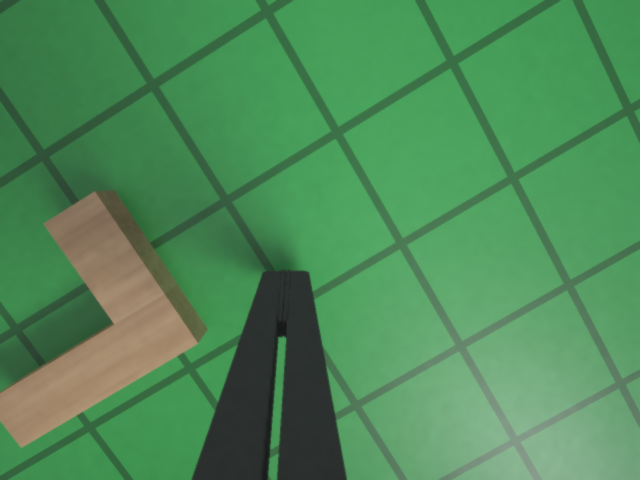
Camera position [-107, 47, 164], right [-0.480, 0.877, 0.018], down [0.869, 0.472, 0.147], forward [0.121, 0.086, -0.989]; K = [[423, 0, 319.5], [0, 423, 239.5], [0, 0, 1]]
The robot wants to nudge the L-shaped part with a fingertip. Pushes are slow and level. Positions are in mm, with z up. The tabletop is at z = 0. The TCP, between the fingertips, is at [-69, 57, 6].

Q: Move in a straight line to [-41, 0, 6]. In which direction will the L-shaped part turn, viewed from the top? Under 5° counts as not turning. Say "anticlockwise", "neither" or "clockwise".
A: anticlockwise

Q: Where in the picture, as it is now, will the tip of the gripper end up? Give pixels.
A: [120, 270]

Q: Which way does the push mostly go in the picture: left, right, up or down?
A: left

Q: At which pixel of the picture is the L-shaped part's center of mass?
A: [105, 327]

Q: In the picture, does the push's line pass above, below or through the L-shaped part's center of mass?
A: Above it

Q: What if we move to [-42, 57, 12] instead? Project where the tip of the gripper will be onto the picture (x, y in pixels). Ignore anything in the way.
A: [251, 343]

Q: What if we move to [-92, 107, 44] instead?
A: [465, 320]

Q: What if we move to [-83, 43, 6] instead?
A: [272, 229]

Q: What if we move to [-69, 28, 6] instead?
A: [218, 242]
